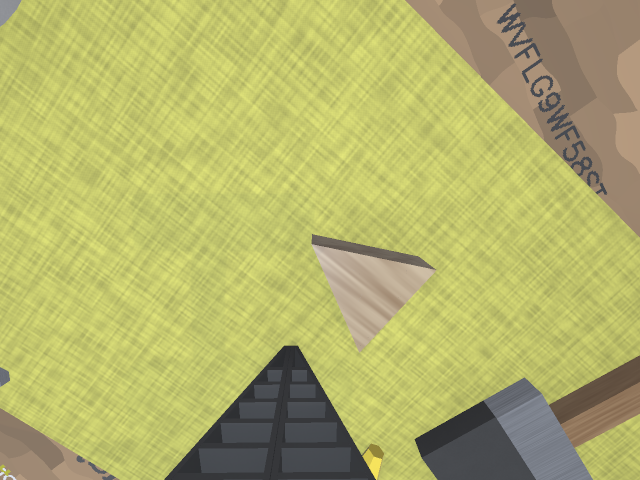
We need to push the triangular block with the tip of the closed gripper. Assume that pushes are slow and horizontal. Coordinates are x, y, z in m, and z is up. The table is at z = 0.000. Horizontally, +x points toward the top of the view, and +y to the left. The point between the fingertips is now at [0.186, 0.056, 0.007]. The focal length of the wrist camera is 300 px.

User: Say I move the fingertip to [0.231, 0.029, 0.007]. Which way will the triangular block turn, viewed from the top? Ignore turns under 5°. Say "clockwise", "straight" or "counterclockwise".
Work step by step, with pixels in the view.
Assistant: The push goes from [291, 358] to [344, 275].
In the view, it goes mostly up.
The center of mass is at [365, 281].
The push's line passes left of the center of mass.
Pushing up, left of the center of mass, turns it clockwise.
Answer: clockwise

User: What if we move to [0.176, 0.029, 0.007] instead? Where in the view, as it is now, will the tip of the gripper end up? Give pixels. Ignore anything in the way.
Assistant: [344, 375]
